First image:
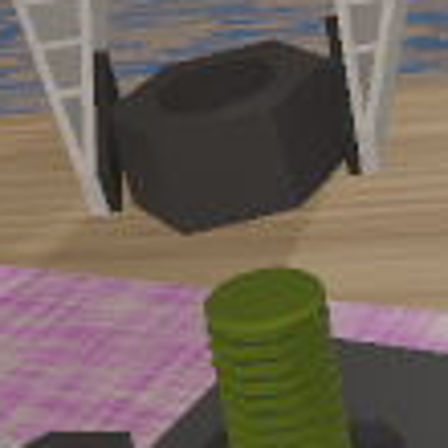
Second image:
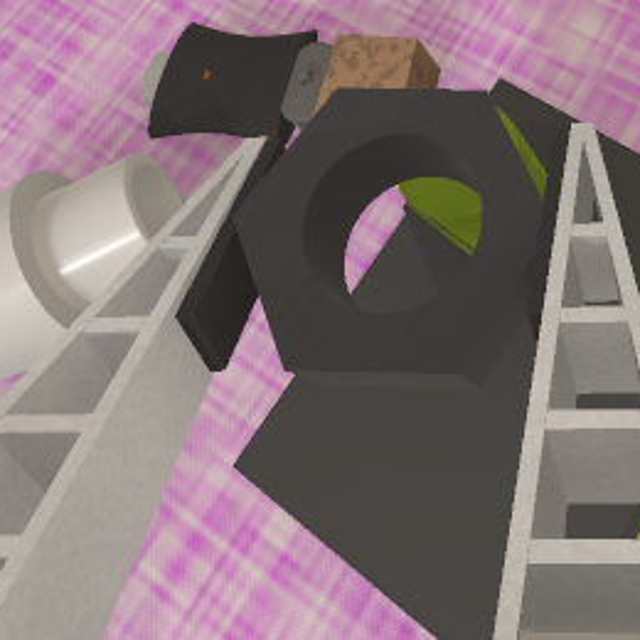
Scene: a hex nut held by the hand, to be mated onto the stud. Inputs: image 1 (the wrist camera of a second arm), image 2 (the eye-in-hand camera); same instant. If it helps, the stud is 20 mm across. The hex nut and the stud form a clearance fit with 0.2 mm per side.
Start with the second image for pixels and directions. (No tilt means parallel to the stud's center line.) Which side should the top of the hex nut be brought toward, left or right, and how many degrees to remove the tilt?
Left, 6°

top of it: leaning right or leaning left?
right

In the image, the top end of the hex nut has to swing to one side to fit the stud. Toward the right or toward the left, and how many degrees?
Toward the left, 6°

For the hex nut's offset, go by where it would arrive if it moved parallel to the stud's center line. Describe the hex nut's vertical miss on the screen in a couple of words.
Too far down

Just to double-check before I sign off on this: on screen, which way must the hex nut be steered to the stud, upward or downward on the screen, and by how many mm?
Upward, 17.3 mm

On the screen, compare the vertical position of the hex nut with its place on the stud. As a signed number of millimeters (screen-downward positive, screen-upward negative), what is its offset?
+17.3 mm
